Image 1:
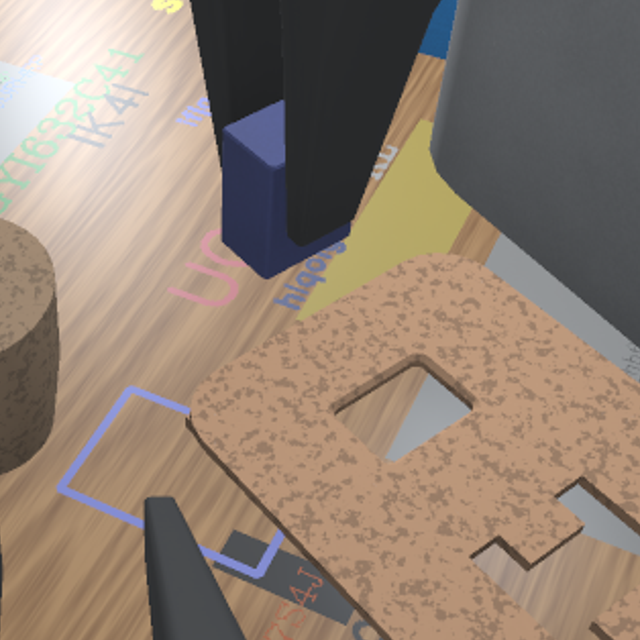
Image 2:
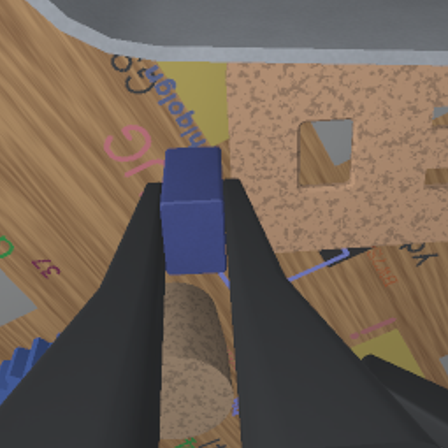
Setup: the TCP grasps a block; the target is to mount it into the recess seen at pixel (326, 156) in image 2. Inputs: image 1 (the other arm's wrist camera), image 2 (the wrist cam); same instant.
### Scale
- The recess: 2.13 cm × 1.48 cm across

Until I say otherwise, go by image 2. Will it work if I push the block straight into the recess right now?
Not yet. Shift the block 36.1 mm right and 7.2 mm to the far side. Then push it straight in.
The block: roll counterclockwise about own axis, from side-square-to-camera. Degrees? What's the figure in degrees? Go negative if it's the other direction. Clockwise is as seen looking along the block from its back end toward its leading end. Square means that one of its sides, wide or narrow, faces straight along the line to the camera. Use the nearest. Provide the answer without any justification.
4.0
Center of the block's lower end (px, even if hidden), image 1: [285, 238]
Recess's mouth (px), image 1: [404, 406]
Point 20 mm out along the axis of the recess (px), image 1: [422, 329]
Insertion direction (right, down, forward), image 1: [0.04, 0.59, 0.80]
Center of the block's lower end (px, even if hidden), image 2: [195, 181]
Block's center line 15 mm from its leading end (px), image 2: [194, 214]
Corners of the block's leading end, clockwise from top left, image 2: [166, 149], [219, 146], [222, 211], [172, 213]
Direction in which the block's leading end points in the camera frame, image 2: [-0.05, -0.49, 0.87]
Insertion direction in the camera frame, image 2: [-0.06, -0.50, 0.87]
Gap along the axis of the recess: 12.1 mm
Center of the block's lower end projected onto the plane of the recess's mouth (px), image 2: [195, 158]
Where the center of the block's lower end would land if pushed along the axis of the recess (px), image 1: [281, 284]
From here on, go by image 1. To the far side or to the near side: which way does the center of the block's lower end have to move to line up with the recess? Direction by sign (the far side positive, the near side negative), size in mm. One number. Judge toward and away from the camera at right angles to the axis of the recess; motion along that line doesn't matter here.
-26.5
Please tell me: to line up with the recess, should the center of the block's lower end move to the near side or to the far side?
Near side
